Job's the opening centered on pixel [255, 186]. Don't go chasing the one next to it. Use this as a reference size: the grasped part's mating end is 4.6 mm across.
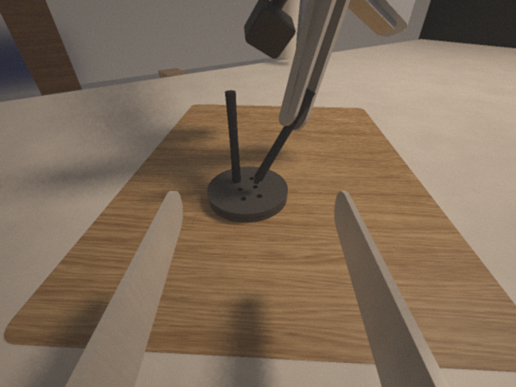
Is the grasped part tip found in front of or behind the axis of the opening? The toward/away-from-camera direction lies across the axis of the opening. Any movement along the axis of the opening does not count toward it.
In front

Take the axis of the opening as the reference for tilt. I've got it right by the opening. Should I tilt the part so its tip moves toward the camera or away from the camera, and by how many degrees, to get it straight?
Tip away from the camera, 7°

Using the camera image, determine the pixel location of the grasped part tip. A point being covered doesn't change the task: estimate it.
(255,182)

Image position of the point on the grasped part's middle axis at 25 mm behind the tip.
(270,157)

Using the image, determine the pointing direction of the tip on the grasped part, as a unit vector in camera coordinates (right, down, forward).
[-0.48, 0.76, 0.43]

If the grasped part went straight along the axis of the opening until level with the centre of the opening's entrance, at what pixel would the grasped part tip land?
(255,191)

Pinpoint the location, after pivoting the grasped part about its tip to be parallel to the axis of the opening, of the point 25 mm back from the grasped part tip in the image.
(254,155)

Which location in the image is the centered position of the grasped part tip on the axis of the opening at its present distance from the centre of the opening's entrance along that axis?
(254,178)

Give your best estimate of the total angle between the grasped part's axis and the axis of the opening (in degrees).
30°
